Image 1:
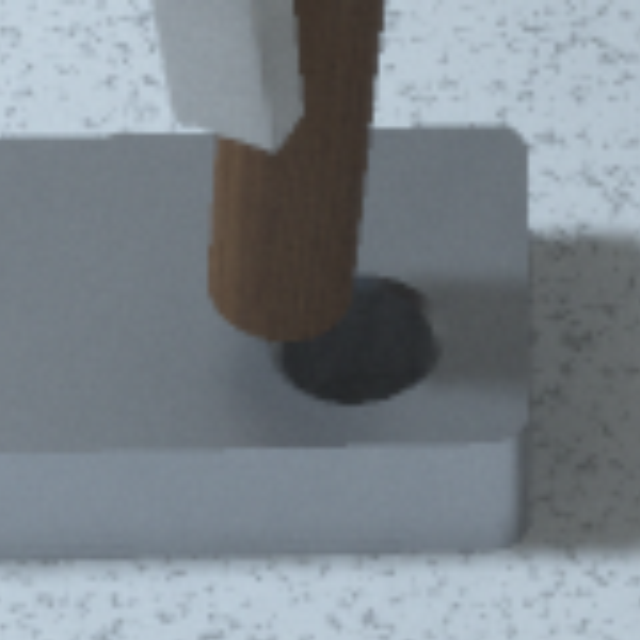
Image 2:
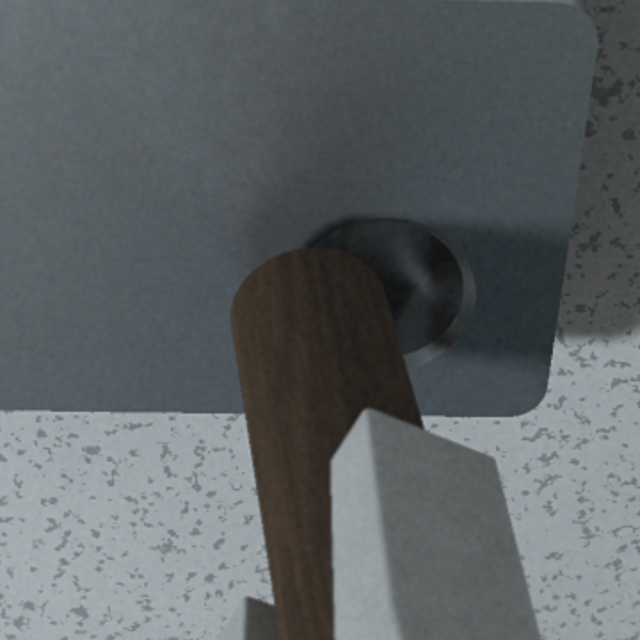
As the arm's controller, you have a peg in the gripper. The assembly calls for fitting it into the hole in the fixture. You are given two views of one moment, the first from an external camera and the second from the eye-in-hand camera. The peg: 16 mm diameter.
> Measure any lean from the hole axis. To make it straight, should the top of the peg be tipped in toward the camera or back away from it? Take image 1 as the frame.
It should be tipped 4 degrees back away from the camera.
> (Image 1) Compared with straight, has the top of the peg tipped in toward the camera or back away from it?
It has tipped 4 degrees in toward the camera.
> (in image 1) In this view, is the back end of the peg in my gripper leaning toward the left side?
No
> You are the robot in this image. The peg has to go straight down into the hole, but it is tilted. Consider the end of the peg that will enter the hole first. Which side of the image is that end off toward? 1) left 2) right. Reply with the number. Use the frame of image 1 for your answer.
1
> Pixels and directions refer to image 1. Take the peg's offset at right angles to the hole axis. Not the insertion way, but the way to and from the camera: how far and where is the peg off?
3.0 mm too far from the camera
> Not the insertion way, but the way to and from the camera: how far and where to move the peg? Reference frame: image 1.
3.0 mm closer to the camera
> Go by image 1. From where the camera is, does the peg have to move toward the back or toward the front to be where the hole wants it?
front
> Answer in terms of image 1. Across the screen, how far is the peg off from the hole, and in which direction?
8.1 mm to the left
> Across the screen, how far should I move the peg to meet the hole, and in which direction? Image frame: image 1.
8.1 mm to the right
